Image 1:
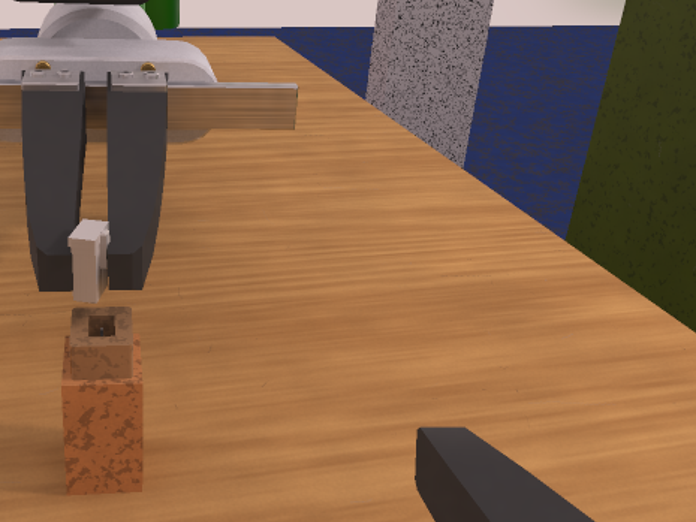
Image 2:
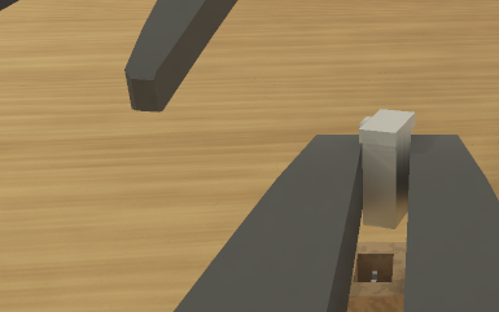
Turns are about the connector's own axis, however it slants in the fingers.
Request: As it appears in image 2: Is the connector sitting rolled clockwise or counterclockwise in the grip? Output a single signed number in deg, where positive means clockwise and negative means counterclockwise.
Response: 16
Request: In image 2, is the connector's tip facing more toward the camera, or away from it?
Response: Away
